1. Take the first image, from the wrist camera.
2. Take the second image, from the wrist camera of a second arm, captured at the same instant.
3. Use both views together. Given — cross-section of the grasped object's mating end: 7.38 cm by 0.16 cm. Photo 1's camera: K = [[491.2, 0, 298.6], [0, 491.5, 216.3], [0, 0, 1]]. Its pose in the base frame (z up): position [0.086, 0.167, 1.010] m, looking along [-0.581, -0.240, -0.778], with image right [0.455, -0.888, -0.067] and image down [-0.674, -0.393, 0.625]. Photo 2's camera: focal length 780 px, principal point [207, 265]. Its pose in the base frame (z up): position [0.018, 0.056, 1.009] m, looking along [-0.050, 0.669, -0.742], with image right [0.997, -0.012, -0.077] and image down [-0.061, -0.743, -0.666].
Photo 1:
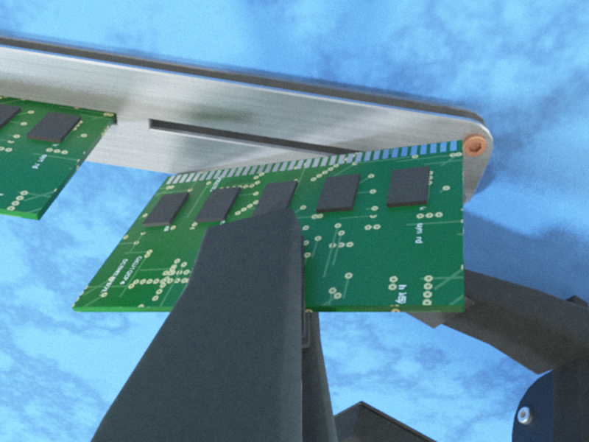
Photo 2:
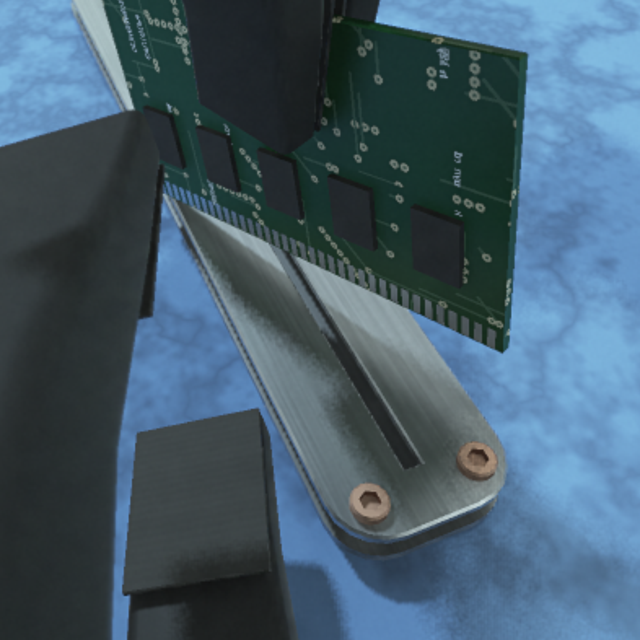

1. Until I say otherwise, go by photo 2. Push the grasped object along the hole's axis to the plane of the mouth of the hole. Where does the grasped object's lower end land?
[302, 282]

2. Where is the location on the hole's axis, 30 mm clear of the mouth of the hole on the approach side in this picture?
[305, 149]

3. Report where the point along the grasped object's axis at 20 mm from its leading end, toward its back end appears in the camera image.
[286, 156]

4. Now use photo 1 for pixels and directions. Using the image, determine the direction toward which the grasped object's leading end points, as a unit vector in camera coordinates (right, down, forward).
[0.24, -0.65, 0.72]

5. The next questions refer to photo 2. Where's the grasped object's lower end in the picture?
[302, 256]

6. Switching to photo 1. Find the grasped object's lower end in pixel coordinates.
[298, 162]

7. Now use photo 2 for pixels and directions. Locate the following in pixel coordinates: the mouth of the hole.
[302, 283]

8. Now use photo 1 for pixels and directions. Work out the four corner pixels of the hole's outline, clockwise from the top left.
[151, 119], [450, 165], [446, 174], [151, 129]

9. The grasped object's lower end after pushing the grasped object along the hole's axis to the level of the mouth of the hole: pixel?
[300, 147]

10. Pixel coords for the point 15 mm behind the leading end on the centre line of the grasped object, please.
[281, 202]

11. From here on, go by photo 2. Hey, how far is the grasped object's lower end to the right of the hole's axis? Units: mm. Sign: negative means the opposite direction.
-0.1

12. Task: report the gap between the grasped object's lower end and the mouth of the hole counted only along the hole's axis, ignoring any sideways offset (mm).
6.8 mm

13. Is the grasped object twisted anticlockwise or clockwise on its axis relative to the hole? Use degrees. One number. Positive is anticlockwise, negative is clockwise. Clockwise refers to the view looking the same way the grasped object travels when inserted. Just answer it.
25

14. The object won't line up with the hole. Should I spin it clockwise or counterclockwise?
Spin it 25° clockwise.

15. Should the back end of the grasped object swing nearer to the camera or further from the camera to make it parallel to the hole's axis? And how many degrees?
Nearer, 7°

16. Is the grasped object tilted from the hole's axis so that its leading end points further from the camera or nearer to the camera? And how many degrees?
Nearer, 7°

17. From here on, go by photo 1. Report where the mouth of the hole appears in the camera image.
[301, 147]

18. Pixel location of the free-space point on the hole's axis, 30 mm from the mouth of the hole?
[291, 225]

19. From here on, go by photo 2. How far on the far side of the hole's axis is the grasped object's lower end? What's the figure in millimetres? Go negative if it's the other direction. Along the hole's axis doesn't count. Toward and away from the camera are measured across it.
0.2

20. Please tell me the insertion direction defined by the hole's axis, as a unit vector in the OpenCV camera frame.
[0.08, 0.67, 0.74]
